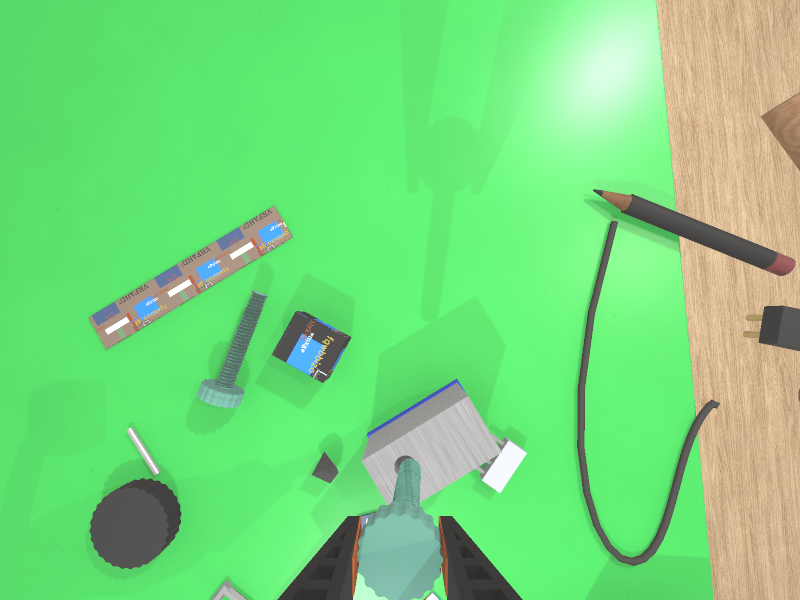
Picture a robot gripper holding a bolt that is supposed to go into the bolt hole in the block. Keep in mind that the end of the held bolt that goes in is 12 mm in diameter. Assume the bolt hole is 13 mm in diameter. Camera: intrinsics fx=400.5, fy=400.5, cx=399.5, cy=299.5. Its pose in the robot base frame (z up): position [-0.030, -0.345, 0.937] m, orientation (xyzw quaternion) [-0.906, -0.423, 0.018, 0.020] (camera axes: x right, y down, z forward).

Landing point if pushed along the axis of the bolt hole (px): (409, 455)

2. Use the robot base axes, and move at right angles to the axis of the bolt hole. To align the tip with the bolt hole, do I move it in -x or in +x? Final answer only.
+x

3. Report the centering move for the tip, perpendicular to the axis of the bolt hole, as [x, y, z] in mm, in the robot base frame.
[3.2, -5.9, 0.0]

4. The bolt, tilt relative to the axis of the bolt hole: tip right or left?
Right

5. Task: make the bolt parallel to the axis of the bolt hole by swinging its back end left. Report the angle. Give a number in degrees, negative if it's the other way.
-3.3
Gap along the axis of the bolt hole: 2.12 cm
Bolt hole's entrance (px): (405, 466)
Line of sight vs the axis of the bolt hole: 19.7°

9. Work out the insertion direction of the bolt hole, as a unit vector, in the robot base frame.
[0.00, 0.00, -1.00]
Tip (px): (410, 469)

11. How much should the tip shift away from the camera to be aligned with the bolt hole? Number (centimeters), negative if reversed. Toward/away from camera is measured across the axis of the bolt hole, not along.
+0.62

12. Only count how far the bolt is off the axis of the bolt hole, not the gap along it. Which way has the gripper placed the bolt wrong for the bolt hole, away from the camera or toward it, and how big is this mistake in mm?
Toward the camera, 6.2 mm.
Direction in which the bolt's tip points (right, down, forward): [0.07, 0.05, 1.00]
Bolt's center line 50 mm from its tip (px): (404, 515)
